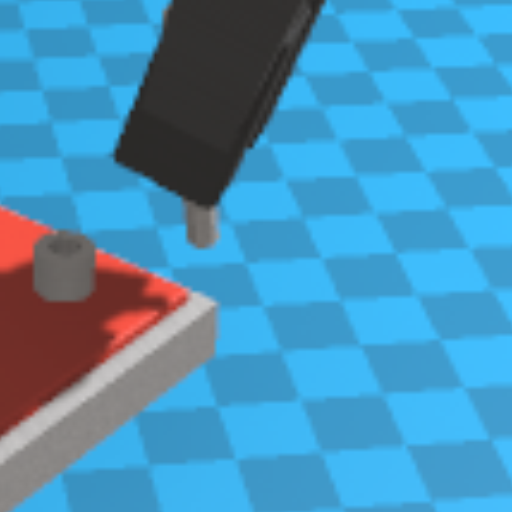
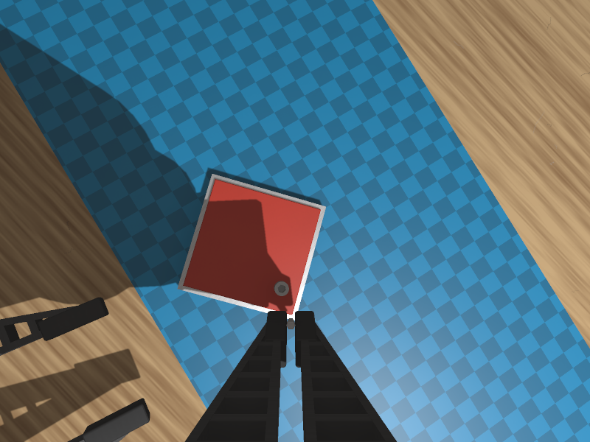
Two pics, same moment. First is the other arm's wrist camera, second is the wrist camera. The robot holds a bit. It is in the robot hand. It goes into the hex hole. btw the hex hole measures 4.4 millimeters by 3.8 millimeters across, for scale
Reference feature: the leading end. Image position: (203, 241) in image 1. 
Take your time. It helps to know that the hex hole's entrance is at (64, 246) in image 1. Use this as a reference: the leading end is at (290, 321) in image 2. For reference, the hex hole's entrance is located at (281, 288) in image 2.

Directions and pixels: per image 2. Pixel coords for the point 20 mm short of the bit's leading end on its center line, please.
(290, 323)

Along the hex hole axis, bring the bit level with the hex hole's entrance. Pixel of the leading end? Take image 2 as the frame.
(290, 320)

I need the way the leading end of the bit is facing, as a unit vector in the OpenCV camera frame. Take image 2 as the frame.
[0.00, 0.19, 0.98]

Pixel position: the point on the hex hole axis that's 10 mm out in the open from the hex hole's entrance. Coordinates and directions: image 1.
(65, 176)

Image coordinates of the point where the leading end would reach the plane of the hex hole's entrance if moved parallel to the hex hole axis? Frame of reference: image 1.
(202, 258)

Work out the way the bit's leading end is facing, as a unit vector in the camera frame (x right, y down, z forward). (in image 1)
[0.13, 0.86, 0.50]

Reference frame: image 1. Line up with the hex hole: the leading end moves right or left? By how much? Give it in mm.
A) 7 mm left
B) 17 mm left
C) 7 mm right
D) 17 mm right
B

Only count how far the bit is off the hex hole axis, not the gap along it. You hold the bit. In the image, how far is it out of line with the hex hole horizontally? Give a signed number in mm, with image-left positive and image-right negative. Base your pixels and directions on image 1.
-17 mm

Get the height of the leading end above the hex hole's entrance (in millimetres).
3

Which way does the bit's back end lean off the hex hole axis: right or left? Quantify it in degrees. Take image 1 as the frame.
Hard to tell from this view: somewhere between 28° left and 2° right. I'd look again from closer, or from another side.

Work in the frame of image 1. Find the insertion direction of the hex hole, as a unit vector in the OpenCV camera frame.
[-0.01, 0.88, 0.47]

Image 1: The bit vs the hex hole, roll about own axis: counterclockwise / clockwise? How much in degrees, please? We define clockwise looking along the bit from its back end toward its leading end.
Unclear from this view: probably between 6° counterclockwise and 37° counterclockwise. I'd look again from closer, or from another side.

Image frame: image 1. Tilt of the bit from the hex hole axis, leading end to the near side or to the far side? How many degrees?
Unclear from this view: somewhere between 21° to the near side and 10° to the far side. A closer look or another angle would help.
